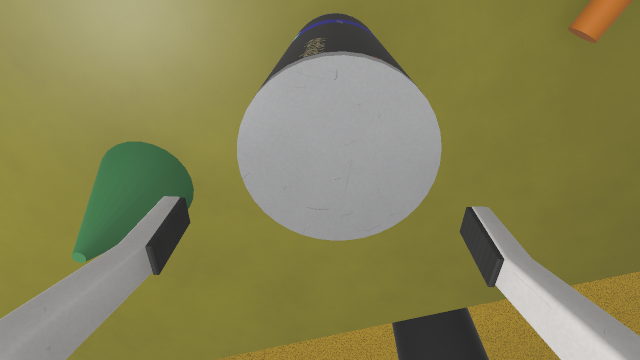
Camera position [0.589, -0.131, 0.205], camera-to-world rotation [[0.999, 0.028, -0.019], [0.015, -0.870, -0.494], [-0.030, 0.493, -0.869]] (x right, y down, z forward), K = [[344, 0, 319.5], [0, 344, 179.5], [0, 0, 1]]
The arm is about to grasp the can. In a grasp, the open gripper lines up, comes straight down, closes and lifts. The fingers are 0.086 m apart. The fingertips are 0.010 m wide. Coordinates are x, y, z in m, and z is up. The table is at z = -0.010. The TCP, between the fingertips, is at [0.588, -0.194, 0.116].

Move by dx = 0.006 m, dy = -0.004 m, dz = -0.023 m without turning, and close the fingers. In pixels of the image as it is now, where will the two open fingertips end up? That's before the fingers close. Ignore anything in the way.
[226, 184] and [454, 191]

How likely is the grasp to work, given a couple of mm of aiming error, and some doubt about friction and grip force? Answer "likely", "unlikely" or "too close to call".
unlikely

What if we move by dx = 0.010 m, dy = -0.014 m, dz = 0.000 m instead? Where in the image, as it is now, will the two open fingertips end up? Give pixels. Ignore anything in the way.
[225, 245] and [483, 254]

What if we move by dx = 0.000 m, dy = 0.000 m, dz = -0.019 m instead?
[206, 180] and [445, 188]
